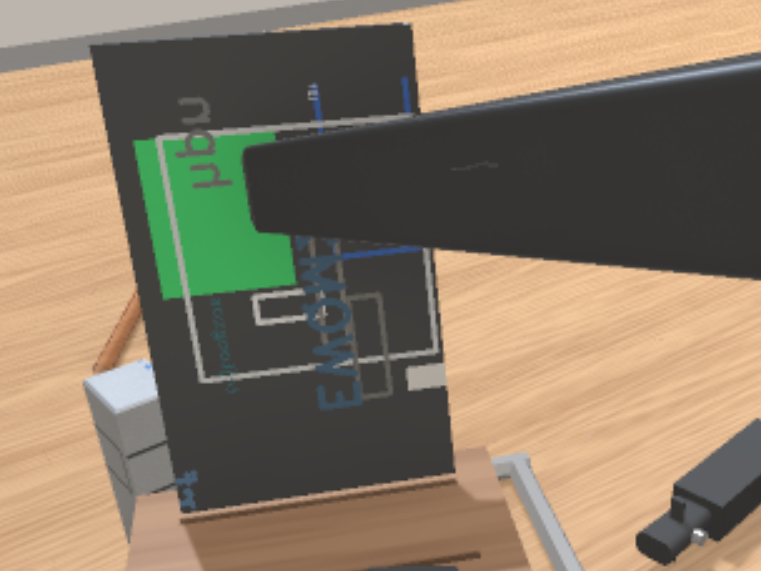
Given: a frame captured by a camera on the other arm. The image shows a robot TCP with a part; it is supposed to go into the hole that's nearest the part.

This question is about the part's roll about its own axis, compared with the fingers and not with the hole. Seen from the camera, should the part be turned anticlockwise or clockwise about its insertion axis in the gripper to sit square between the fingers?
Clockwise
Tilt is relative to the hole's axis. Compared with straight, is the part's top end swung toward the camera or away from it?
The top end is swung away from the camera.
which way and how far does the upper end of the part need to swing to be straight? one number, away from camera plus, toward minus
-13°
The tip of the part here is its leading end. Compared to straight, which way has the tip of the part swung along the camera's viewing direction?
Toward the camera
